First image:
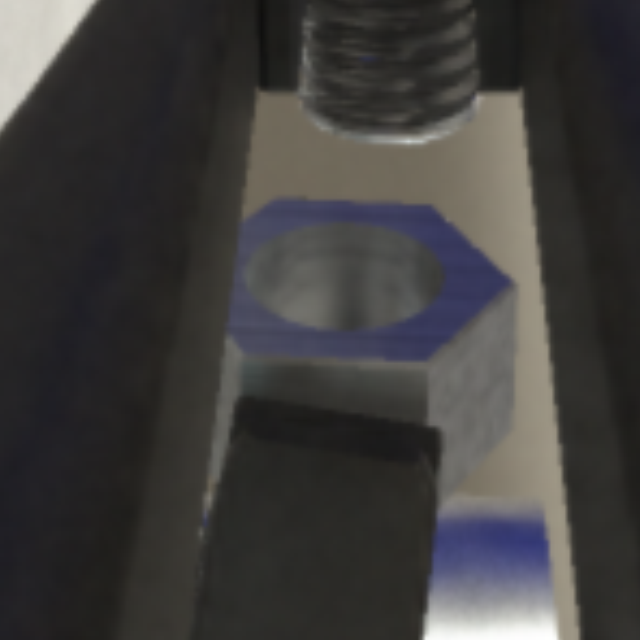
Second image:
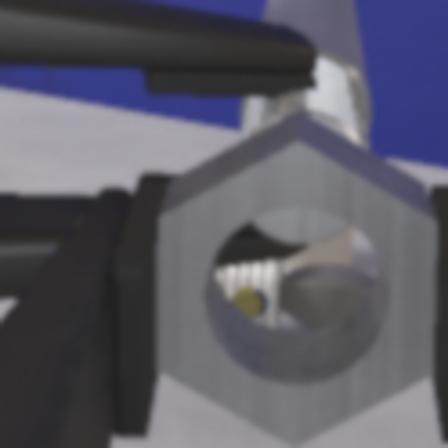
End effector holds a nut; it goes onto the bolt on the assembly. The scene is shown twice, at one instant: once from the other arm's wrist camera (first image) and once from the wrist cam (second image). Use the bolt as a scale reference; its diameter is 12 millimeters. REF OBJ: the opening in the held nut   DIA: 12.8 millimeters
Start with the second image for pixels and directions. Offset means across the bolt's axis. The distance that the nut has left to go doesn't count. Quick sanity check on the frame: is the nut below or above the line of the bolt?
Below

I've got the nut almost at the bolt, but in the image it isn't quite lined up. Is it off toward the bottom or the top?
bottom

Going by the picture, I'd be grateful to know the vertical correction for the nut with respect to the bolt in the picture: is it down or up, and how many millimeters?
Up, 2.8 mm
